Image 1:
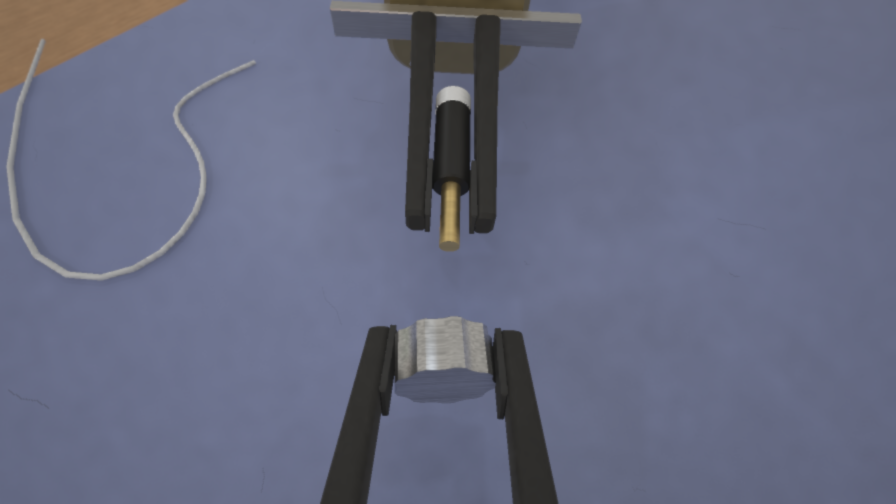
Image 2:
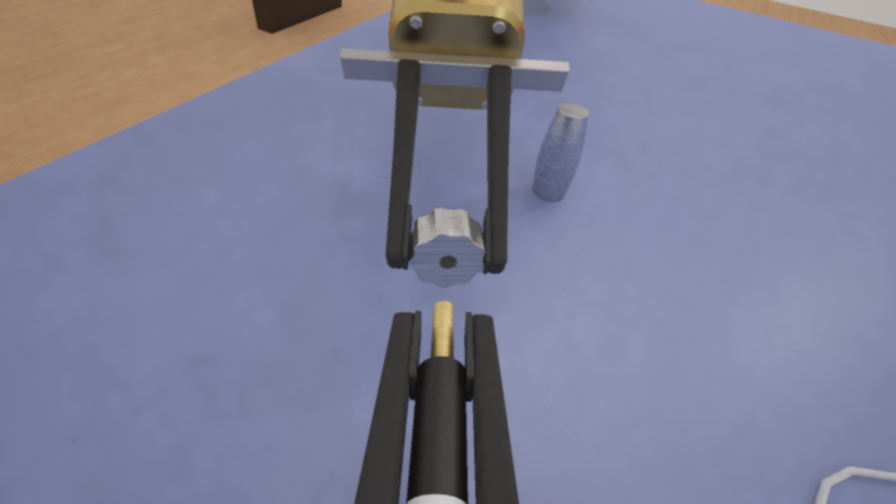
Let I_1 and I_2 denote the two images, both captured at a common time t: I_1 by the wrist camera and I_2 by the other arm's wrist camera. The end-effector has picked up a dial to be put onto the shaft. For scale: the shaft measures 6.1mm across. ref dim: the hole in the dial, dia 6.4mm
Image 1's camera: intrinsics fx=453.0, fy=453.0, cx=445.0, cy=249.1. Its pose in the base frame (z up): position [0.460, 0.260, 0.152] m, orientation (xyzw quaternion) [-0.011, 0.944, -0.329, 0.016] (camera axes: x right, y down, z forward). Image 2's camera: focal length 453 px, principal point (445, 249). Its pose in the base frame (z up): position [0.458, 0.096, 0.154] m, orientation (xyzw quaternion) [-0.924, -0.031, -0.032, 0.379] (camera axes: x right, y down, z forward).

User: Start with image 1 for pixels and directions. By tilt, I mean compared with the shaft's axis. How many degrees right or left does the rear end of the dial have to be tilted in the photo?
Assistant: 5° left.

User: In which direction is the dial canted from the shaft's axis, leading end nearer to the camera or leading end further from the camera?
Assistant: further

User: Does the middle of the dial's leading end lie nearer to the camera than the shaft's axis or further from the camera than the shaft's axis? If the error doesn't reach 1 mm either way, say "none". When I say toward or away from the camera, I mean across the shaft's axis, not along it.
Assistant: further

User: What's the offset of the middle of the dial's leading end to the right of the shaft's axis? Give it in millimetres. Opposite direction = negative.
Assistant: -1.1

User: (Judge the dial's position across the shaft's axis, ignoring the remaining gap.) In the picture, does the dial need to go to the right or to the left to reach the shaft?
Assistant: It needs to go to the right.
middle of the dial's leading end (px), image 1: (442, 338)
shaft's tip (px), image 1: (449, 246)
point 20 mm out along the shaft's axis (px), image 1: (447, 309)
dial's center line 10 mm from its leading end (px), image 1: (444, 374)
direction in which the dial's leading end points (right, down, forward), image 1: [-0.05, -0.81, 0.59]
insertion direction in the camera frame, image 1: [0.03, -0.86, 0.50]
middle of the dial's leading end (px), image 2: (448, 262)
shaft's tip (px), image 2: (443, 308)
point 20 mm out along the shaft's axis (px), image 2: (445, 265)
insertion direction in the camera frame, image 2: [-0.02, 0.60, -0.80]
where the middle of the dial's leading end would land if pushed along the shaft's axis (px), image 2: (446, 318)
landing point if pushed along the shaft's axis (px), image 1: (445, 253)
